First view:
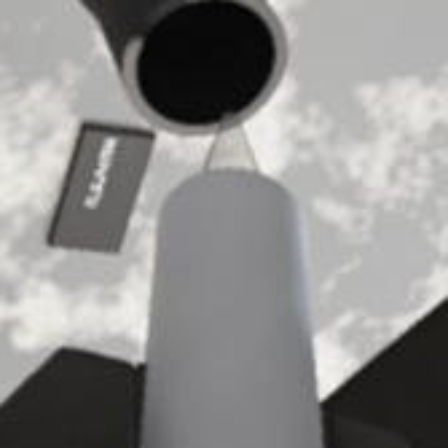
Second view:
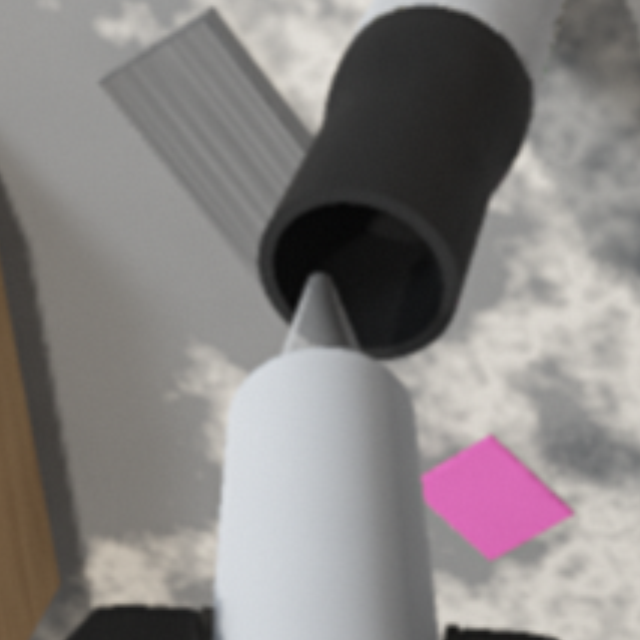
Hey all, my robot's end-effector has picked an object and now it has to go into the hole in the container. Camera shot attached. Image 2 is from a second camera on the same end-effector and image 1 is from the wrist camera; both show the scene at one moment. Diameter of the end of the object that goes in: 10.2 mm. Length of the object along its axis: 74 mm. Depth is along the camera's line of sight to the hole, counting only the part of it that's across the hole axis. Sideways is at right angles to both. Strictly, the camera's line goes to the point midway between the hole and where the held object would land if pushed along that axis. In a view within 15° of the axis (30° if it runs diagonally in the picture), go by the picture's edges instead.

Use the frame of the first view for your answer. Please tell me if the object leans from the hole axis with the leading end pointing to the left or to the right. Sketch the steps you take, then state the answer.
Leading end at x=231, y=120
30 mm back along its center line: x=230, y=285
If it were straight, that would be at x=315, y=279
The difference has a component of 78.0 px to the left
At about 10.31 px/mm, that's 78.0 / 10.31 = 7.6 mm
Its back end leans asin(7.6 / 30) = 15° that way, so its leading end points to the right
Answer: Right
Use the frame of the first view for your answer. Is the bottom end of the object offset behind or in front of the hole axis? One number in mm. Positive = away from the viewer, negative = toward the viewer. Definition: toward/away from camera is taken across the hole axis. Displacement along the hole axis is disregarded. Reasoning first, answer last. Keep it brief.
The first view: leading end at x=231, y=120, hole at x=206, y=63
The second view: leading end at x=320, y=282, hole at x=357, y=277
Let g be the gap along the axis, d the offset away from the first view's camera, and s the offset to the right in the first view
s ≈ -0.6 mm
In the first view it looks 7.3 mm out along the axis: 0.54 g + 0.84 d = 7.3
In the second view it looks 1.8 mm out along the axis: 0.62 g - 0.48 d + 0.63 s = 1.8
Solving: g = 6.8 mm, d = 4.3 mm
Answer: 4.3
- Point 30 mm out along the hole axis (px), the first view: x=282, y=205
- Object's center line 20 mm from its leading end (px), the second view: x=322, y=416
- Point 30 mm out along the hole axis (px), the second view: x=268, y=486
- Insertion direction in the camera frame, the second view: [0.23, -0.47, 0.85]
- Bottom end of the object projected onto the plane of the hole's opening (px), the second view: x=338, y=242
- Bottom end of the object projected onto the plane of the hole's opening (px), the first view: x=216, y=91
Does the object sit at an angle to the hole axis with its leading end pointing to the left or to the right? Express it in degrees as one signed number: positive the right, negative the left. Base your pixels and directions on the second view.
-14
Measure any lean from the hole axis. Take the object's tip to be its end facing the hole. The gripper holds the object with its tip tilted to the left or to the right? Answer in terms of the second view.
The tip is tilted to the left.
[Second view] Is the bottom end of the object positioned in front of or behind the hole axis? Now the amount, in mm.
3.0 mm in front
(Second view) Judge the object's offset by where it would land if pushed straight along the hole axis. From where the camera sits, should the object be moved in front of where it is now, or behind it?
behind
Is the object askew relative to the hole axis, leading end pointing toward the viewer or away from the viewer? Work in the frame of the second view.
Away
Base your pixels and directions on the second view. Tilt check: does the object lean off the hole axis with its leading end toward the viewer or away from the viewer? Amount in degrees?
8 degrees away
